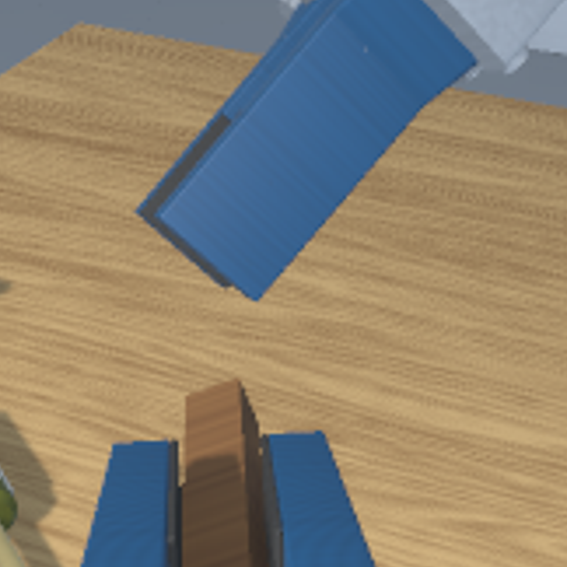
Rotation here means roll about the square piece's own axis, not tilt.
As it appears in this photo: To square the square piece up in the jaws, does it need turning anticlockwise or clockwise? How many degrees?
Clockwise, 18 deg
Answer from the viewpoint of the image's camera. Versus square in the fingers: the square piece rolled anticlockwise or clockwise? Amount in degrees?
Anticlockwise, 18 deg
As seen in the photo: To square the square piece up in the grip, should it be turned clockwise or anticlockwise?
Clockwise
